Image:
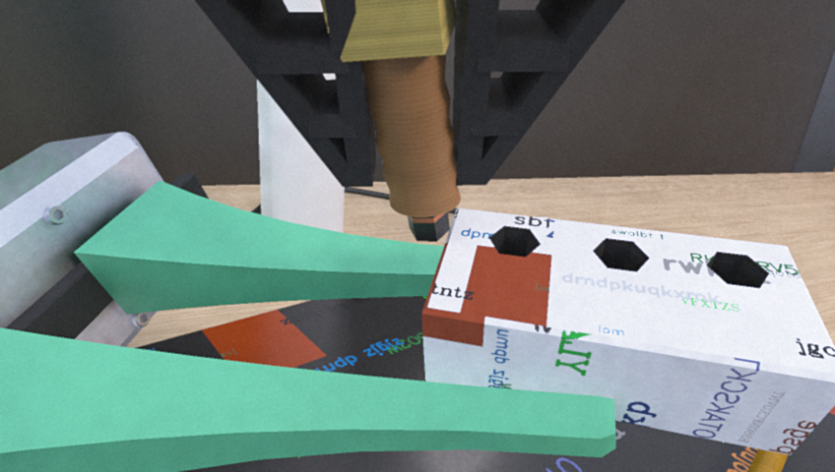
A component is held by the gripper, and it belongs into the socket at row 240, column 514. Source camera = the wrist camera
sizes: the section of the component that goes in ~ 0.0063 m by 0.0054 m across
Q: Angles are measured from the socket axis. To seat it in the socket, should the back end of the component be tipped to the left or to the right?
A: right
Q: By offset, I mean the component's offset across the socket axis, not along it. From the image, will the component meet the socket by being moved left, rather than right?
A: No
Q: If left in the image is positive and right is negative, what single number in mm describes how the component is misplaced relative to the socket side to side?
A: +13 mm
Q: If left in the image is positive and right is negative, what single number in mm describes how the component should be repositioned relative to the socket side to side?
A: -13 mm
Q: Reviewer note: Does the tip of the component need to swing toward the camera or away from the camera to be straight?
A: The tip needs to swing 2° toward the camera.
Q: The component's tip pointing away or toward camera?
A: away
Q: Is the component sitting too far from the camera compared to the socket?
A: Yes
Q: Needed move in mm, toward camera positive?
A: 1 mm
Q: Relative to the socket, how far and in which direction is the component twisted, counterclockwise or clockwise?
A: It's twisted 4° counterclockwise.
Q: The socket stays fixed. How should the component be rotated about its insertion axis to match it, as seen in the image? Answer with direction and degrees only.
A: clockwise 4 degrees
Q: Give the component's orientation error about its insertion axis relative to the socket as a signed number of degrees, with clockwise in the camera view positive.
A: -4°
